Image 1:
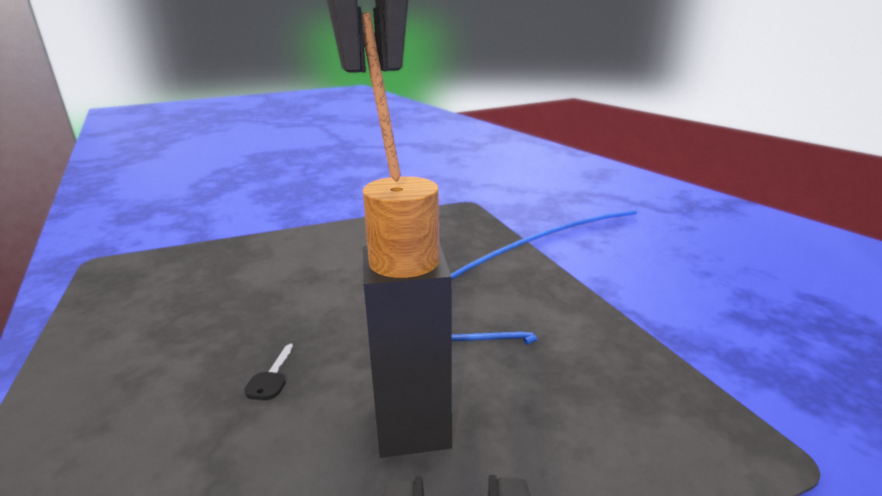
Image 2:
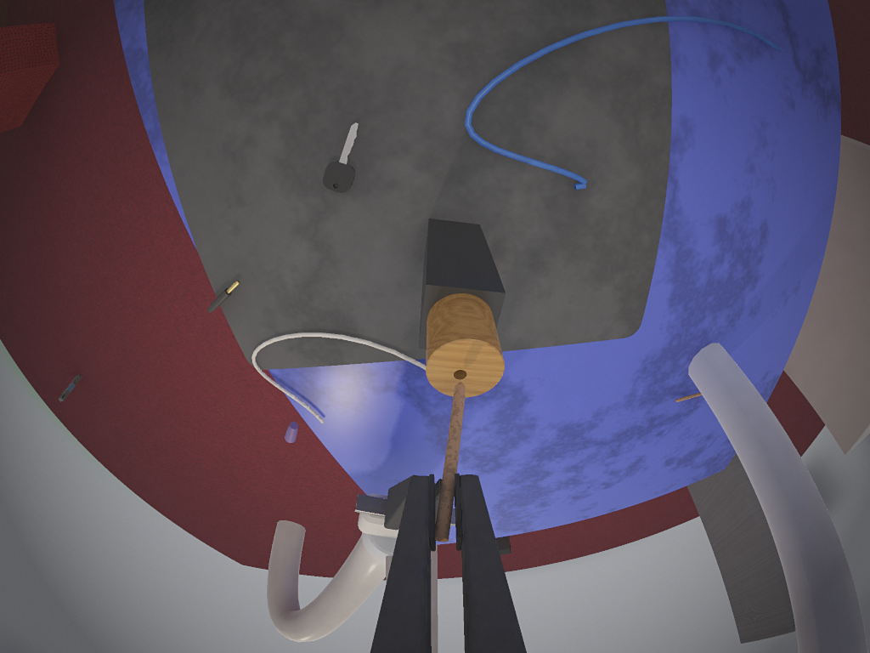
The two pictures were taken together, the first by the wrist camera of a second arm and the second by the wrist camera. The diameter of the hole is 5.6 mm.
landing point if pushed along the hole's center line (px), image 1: (397, 190)
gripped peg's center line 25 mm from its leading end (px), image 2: (454, 432)

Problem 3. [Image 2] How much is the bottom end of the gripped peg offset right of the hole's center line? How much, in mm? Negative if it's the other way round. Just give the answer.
0
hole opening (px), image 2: (460, 374)
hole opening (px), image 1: (396, 189)
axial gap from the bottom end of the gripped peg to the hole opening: 4 mm
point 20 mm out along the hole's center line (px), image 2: (463, 411)
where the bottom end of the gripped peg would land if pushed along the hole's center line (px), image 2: (460, 376)
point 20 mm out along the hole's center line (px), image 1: (394, 143)

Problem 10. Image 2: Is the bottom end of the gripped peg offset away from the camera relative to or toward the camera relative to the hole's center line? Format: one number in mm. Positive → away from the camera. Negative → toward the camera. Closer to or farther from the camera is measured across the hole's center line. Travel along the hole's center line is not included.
+1

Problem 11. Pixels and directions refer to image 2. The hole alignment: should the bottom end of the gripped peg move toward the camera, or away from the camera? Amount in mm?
toward, 1 mm
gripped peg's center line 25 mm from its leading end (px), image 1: (385, 123)
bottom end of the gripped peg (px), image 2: (460, 382)
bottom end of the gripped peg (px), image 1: (396, 181)

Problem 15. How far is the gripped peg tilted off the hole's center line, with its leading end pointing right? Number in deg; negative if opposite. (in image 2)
+8

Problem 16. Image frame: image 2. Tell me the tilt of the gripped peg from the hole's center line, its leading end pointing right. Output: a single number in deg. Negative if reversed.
+8

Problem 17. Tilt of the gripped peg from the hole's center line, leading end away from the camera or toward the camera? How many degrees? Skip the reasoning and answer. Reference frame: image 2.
toward, 2°

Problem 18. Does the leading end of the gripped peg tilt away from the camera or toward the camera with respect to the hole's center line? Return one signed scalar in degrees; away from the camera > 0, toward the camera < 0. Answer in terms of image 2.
-2
